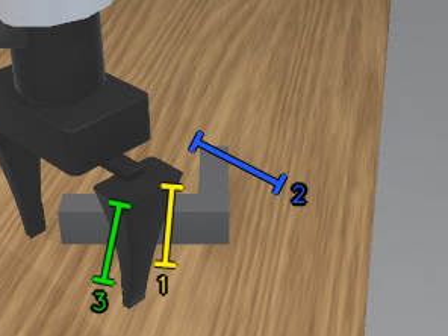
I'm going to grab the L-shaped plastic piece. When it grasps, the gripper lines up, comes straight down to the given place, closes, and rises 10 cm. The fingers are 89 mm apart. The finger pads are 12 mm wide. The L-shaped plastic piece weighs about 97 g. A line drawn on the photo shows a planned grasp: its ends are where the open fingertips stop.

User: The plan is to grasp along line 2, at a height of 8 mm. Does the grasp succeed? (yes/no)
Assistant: no
